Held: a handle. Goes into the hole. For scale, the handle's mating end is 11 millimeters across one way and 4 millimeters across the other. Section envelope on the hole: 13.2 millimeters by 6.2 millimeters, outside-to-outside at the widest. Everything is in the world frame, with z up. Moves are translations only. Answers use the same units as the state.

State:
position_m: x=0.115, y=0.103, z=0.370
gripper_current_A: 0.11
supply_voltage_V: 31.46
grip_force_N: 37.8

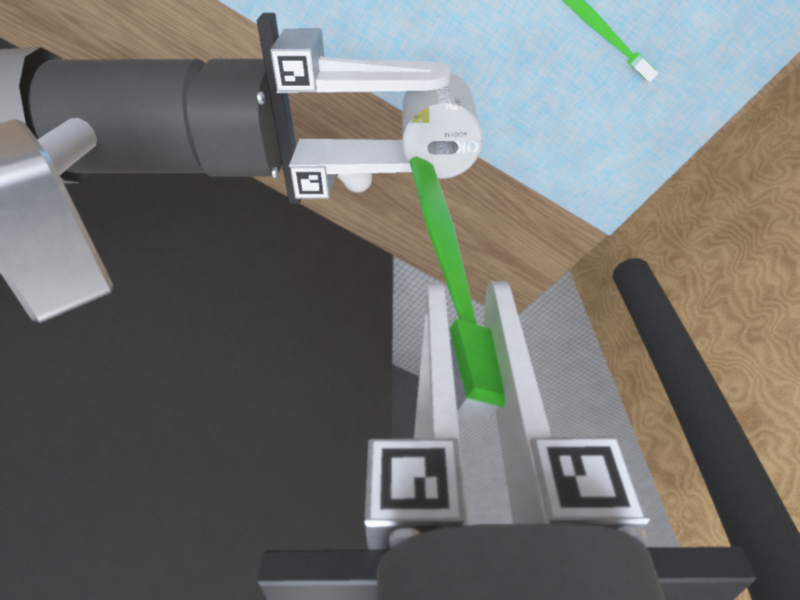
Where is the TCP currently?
x=0.115, y=0.103, z=0.370
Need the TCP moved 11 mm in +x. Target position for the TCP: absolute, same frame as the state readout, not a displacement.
x=0.126, y=0.103, z=0.370
